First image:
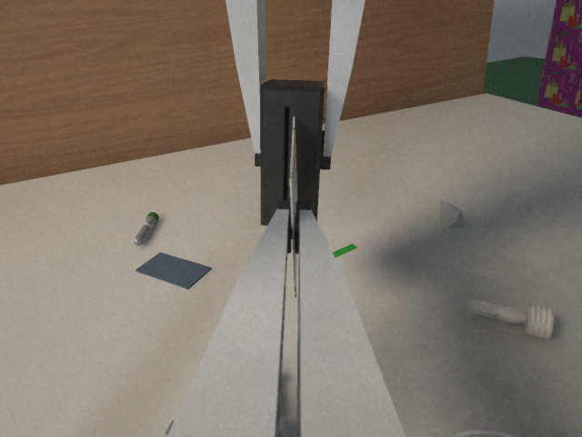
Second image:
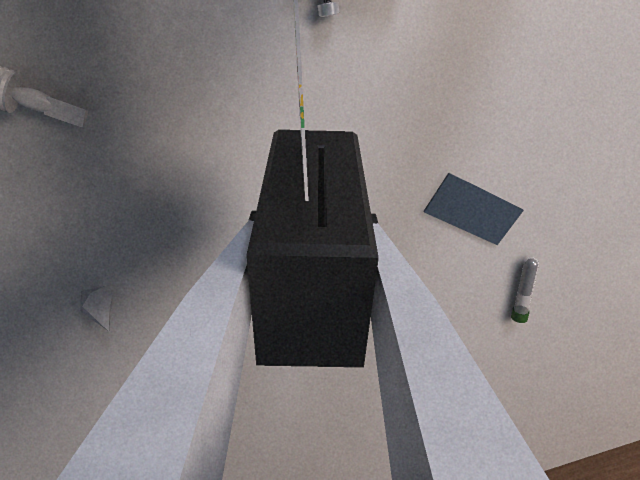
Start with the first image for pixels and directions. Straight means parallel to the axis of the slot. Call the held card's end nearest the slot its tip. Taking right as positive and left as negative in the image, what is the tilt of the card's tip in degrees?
-5°
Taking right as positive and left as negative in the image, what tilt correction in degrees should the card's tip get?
5°
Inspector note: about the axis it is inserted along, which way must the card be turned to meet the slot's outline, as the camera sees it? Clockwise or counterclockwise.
clockwise
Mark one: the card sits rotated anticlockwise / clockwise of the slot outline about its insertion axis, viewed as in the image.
anticlockwise
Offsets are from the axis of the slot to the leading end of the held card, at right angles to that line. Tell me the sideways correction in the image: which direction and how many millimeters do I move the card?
Left, 6.4 mm
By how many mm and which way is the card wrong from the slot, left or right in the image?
6.4 mm right
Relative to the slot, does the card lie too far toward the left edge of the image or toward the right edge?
It lies too far toward the right edge.
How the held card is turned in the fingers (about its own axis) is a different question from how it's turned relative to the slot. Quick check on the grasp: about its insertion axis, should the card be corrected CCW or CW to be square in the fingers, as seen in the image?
CW
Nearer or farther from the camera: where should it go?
nearer
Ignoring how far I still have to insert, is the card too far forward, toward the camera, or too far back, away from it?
It's too far back.
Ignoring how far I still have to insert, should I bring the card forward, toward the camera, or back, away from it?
I should bring it forward.
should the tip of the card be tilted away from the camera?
yes
